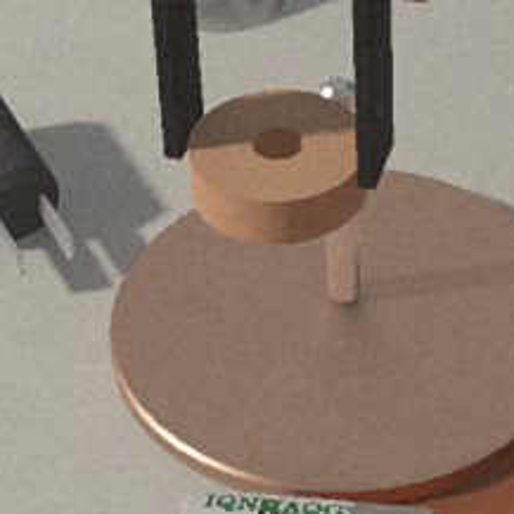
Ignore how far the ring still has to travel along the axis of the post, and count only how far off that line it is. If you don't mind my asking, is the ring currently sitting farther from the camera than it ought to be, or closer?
closer

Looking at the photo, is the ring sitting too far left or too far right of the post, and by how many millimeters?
Too far left, 13 mm

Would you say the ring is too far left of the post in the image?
Yes
